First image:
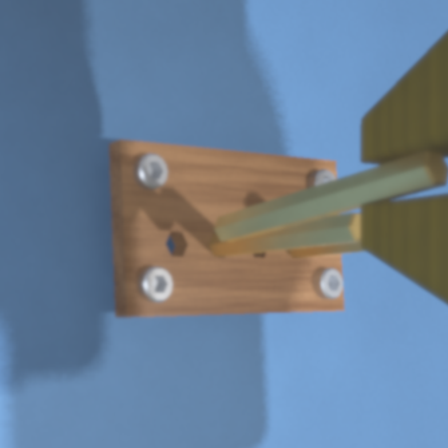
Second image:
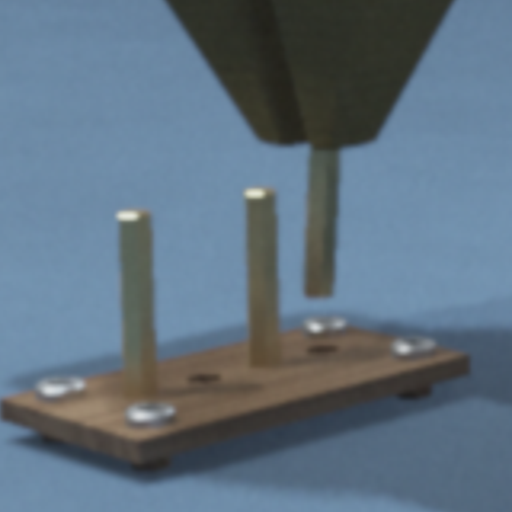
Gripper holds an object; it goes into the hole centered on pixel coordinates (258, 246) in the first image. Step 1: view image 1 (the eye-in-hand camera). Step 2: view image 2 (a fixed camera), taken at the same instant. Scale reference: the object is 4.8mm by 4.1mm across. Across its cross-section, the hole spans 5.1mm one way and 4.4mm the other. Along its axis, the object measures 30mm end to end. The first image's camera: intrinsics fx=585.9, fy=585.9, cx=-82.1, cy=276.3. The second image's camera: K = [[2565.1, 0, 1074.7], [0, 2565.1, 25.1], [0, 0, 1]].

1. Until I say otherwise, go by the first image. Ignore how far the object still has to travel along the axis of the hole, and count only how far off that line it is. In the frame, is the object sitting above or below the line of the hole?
Above
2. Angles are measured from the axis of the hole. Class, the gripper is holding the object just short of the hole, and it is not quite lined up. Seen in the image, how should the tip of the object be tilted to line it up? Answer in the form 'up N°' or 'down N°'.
up 6°
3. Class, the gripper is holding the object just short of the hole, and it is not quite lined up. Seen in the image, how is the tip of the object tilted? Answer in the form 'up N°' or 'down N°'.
down 6°
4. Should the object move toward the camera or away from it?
away
